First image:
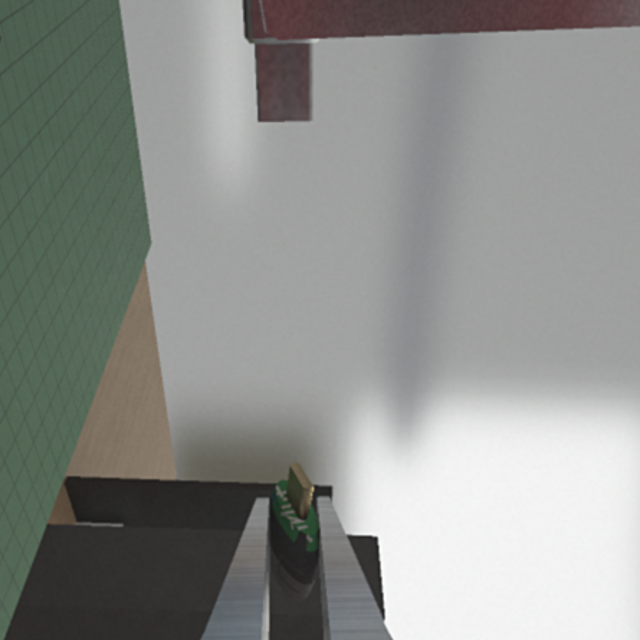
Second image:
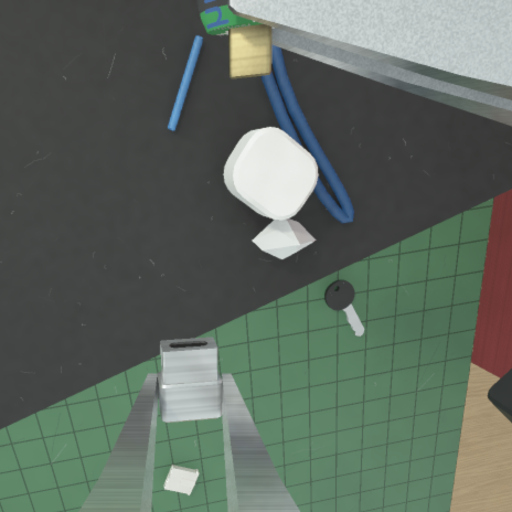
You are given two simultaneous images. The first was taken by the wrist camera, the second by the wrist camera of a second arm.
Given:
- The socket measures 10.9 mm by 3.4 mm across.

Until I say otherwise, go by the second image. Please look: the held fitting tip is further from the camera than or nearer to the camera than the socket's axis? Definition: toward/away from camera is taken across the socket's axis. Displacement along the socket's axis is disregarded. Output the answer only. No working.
Further
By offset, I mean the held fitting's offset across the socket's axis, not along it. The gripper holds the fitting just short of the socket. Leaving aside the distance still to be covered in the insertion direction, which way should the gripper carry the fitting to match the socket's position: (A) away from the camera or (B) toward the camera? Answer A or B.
B
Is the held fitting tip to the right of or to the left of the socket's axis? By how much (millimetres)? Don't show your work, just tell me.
Right, 16.3 mm
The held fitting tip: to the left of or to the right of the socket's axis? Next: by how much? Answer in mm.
Right, 16.3 mm
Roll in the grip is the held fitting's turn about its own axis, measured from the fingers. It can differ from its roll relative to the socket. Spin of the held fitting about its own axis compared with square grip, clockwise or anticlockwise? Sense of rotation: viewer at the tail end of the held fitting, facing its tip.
Clockwise
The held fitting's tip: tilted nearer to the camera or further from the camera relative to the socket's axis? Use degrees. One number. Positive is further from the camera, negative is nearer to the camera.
-7
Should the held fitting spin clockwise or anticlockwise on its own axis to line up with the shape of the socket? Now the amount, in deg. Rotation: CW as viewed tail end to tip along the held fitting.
Anticlockwise, 20°
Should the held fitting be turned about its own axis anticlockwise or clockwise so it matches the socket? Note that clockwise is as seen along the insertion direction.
Anticlockwise
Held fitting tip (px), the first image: [301, 475]
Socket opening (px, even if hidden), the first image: [284, 111]
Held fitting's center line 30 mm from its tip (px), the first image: [287, 564]
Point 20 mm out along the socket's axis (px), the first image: [287, 229]
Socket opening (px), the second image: [188, 344]
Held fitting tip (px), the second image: [250, 75]
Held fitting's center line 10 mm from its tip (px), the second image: [249, 25]
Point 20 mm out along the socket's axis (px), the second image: [186, 279]
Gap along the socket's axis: 68.6 mm
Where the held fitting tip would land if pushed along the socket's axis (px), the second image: [241, 342]
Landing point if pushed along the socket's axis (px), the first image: [298, 132]
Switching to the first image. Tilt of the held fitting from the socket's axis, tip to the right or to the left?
Right
